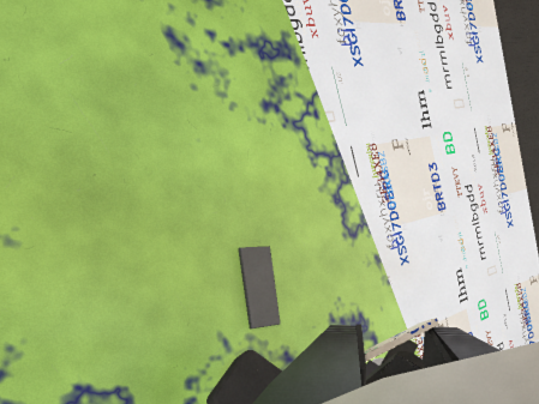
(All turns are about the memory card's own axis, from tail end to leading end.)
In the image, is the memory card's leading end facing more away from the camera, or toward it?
away
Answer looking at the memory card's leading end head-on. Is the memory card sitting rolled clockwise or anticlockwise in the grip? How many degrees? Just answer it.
28° clockwise
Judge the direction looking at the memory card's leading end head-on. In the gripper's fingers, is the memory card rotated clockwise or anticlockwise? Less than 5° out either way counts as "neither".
clockwise
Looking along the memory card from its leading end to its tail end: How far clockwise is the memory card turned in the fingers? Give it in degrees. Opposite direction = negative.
28
